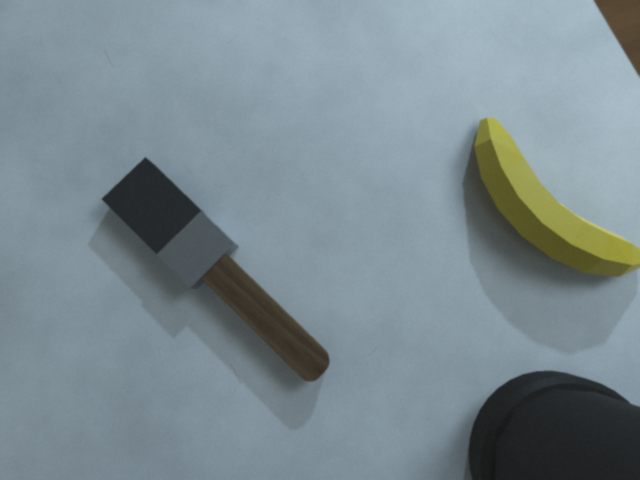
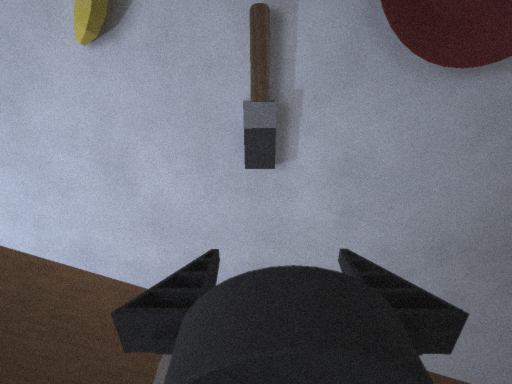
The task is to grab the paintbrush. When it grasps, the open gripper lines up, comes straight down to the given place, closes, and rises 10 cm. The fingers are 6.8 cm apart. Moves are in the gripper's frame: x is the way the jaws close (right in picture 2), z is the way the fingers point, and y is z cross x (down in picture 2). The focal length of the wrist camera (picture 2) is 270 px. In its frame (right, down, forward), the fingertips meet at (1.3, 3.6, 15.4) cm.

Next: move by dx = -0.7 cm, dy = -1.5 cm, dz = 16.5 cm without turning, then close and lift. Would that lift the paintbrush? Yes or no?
Yes

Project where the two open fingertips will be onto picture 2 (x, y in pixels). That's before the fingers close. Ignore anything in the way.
(232, 147) and (294, 146)

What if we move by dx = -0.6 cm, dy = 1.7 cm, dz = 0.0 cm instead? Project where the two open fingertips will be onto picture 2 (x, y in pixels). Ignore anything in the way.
(212, 278) and (325, 278)

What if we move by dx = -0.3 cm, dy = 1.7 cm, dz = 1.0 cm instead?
(218, 266) and (326, 266)

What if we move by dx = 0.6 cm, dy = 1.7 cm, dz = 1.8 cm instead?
(234, 258) and (338, 258)

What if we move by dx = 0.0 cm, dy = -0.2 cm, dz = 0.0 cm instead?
(219, 252) and (339, 251)
